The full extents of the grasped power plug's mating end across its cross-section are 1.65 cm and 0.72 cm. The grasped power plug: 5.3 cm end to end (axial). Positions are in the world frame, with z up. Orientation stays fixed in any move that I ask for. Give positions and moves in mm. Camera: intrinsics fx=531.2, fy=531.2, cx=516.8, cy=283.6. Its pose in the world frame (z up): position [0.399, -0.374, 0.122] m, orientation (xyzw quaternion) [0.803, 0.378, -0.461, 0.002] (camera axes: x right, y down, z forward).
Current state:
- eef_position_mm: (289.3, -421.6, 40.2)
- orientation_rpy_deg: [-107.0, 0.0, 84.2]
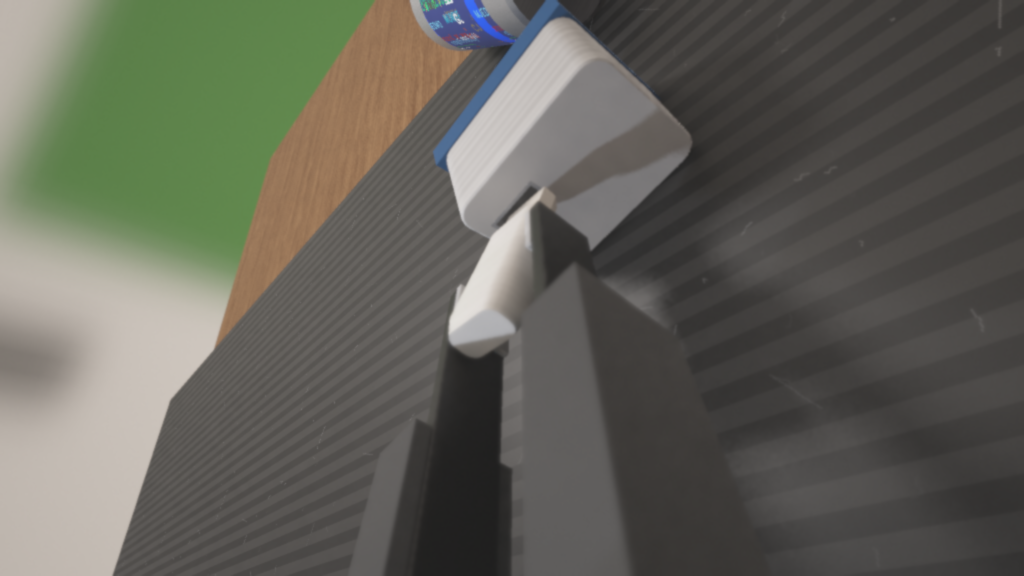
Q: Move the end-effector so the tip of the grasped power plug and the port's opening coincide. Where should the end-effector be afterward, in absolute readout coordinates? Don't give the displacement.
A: (283.8, -425.7, 40.1)
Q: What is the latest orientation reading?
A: [-107.0, 0.0, 84.2]
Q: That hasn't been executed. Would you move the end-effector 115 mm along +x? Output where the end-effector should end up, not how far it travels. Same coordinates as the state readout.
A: (404.3, -421.6, 40.2)
